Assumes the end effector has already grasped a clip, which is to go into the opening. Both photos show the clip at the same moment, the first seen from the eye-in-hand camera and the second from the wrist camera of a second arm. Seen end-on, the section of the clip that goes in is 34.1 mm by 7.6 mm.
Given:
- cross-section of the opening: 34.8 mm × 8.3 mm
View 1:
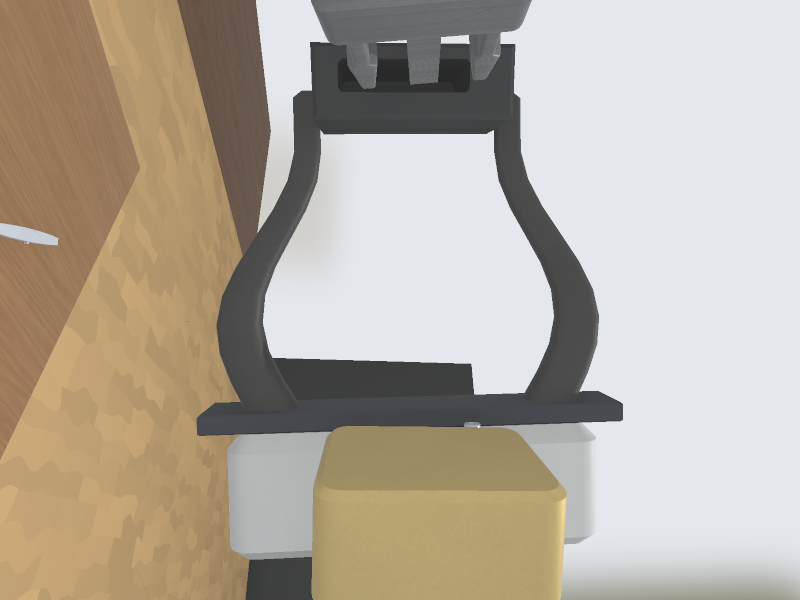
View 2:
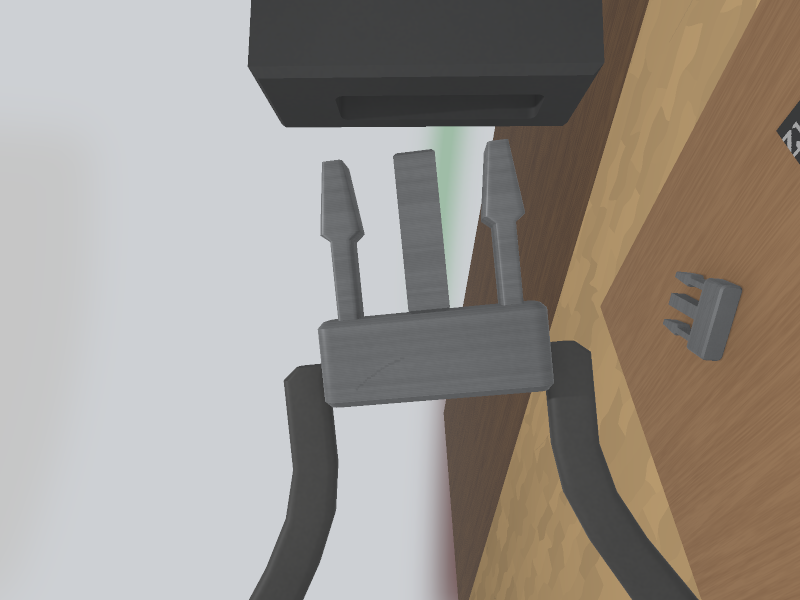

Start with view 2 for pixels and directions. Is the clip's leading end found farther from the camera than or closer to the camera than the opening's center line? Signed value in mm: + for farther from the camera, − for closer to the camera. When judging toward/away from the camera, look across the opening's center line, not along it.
-0.3

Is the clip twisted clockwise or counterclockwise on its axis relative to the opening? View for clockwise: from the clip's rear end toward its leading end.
Counterclockwise

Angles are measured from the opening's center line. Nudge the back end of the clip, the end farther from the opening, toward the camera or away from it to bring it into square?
Toward the camera

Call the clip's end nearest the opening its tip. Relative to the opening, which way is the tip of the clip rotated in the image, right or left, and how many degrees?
Left, 6 degrees

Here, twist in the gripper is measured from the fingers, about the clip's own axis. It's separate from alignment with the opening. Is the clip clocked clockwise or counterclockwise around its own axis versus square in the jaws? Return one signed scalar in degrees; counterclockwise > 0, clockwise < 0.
3

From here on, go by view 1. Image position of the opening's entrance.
(404, 75)

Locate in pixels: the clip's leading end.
(423, 68)

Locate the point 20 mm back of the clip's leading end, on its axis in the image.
(422, 28)

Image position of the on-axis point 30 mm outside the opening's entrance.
(414, 40)

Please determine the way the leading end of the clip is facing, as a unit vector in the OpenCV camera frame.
[0.05, -0.06, 1.00]

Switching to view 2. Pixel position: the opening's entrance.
(438, 107)

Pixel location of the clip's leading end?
(414, 156)

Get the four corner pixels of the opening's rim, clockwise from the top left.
(334, 96), (546, 94), (534, 118), (342, 120)

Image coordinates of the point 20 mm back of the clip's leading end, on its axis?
(426, 273)

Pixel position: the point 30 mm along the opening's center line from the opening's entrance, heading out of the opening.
(437, 279)

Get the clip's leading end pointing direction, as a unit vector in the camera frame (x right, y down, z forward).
[-0.10, -0.99, -0.02]

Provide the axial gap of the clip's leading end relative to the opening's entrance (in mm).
8.8

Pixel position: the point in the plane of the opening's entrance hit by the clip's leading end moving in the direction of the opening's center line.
(415, 107)

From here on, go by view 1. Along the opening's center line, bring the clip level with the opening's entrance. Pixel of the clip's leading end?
(419, 76)

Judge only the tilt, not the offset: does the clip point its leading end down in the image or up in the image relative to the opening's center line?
Down

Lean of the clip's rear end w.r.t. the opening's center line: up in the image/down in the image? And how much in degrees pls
8 deg up
